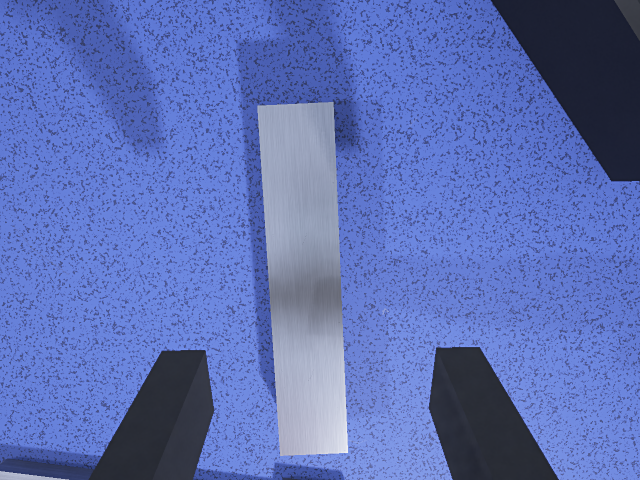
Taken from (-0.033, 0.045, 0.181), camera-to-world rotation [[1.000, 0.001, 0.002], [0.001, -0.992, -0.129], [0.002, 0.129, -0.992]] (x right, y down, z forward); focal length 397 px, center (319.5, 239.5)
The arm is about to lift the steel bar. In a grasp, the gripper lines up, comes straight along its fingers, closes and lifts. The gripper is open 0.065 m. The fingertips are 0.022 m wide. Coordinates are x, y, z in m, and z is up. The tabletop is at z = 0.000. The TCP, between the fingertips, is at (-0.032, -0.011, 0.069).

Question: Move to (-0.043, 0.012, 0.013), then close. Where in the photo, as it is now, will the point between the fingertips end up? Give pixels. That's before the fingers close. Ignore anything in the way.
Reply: (296, 264)

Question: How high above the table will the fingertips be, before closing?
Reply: 0.013 m

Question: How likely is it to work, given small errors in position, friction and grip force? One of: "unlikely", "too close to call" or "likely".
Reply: likely

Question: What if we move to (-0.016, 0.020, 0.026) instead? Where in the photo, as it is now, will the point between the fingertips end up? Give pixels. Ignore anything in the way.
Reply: (361, 251)

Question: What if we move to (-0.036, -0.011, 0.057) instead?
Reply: (309, 358)

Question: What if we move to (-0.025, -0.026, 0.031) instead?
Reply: (339, 369)

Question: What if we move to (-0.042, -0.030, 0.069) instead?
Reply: (289, 436)
